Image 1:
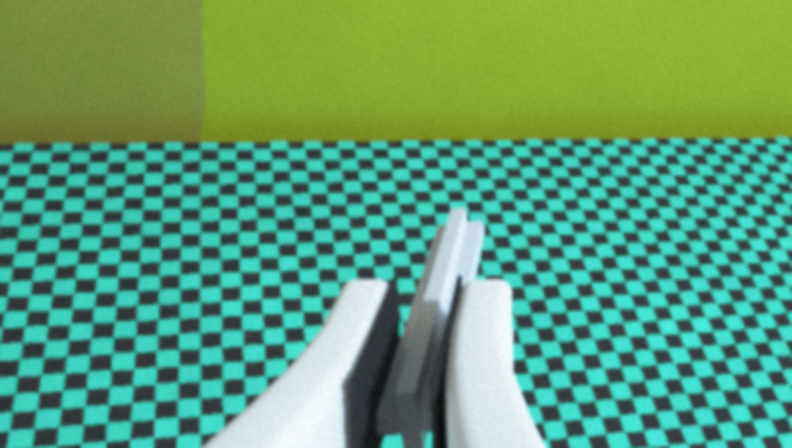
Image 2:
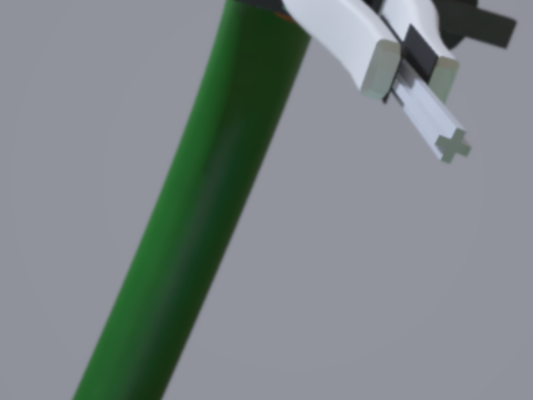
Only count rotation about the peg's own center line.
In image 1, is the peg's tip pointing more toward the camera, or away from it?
Away
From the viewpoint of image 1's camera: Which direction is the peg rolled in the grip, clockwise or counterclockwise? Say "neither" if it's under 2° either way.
Counterclockwise
